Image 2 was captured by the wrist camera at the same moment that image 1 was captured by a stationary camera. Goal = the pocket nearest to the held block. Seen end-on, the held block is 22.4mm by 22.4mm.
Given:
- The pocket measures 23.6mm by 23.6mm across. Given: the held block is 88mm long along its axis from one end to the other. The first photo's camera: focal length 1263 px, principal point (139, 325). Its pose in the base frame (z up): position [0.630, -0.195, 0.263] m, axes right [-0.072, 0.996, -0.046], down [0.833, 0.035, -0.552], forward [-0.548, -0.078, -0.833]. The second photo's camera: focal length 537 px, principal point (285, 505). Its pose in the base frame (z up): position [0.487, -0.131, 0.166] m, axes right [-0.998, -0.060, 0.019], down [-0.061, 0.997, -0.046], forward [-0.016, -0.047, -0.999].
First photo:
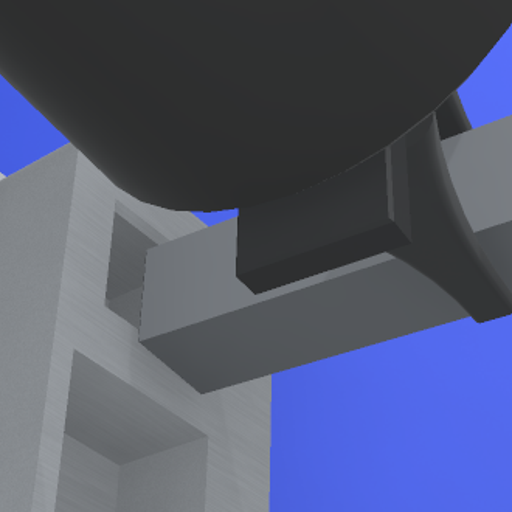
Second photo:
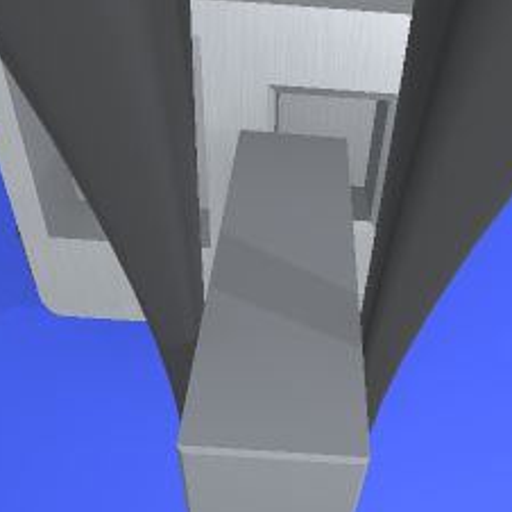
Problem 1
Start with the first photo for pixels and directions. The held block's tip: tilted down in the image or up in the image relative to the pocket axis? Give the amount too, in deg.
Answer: Up, 4 degrees
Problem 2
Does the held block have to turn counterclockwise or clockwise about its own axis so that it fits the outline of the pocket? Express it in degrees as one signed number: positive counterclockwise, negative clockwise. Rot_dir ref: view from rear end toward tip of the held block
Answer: 1
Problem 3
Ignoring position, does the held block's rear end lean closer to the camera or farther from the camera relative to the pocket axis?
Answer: Farther
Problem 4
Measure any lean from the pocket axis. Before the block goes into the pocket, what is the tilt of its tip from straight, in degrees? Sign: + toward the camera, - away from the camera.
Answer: +4°
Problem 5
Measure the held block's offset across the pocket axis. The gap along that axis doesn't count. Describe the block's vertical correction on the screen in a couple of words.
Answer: Move it up
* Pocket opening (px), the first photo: (153, 282)
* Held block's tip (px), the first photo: (171, 323)
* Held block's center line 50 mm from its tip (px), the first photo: (397, 248)
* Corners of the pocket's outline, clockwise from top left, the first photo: (120, 208), (192, 264), (186, 356), (110, 303)
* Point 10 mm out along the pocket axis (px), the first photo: (191, 266)
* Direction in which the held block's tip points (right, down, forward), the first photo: [-0.82, 0.27, 0.51]
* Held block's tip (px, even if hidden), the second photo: (290, 189)
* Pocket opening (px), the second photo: (326, 164)
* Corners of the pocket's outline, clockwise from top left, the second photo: (275, 94), (390, 103), (370, 224), (271, 217)
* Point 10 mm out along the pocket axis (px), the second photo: (327, 180)
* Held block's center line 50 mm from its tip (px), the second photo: (281, 328)
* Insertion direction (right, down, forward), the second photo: [0.04, -0.76, 0.65]
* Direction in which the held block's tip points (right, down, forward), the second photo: [0.04, -0.82, 0.58]
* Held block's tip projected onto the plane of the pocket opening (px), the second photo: (290, 187)
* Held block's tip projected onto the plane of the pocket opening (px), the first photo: (167, 325)
